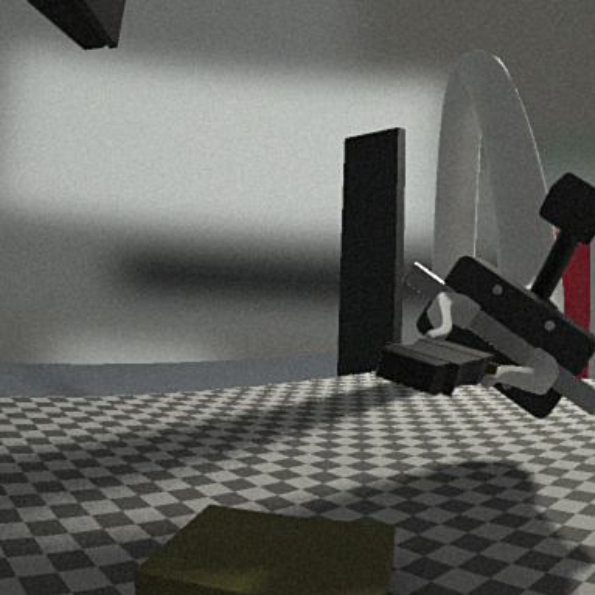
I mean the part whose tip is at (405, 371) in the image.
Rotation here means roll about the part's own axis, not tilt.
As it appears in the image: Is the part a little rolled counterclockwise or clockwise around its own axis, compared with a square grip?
counterclockwise

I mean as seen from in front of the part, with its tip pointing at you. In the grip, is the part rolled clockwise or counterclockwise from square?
counterclockwise

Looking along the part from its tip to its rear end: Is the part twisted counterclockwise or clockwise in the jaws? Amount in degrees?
counterclockwise, 20°

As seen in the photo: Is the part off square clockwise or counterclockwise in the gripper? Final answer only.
counterclockwise
